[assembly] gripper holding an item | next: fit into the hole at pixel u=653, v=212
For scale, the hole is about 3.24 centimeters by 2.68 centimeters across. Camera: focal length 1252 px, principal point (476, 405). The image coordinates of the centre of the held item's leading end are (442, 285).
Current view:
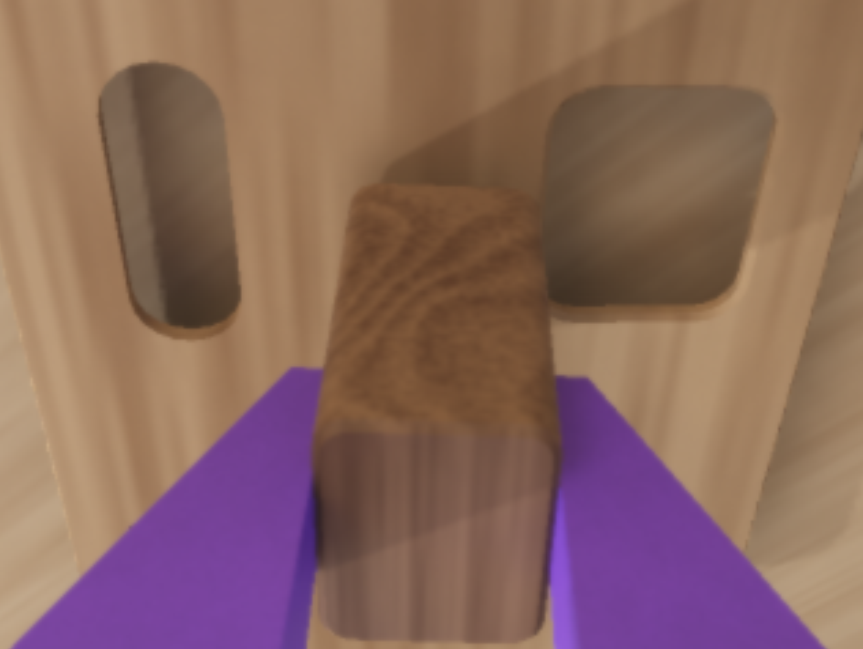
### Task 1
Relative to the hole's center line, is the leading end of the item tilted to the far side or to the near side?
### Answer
Far side
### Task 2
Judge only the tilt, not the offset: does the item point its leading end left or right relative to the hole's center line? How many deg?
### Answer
3° right
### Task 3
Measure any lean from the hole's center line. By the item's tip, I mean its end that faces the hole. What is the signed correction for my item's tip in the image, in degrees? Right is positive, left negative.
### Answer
-3°
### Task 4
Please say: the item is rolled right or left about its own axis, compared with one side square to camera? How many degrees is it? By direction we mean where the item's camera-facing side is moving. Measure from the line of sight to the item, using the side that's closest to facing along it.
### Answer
0°
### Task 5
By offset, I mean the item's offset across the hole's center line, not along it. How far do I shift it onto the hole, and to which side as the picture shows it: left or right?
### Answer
27 mm to the right
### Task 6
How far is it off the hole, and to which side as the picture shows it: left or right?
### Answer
27 mm to the left
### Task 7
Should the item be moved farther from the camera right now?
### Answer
No
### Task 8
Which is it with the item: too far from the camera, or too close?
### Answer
Too far from the camera, 2 mm.
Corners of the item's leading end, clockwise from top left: (356, 185), (534, 192), (519, 375), (359, 370)
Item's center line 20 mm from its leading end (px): (439, 380)
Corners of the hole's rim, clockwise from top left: (556, 91), (787, 92), (735, 316), (534, 318)
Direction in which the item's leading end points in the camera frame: [-0.01, -0.60, 0.80]
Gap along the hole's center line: 3 mm
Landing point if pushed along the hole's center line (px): (440, 270)
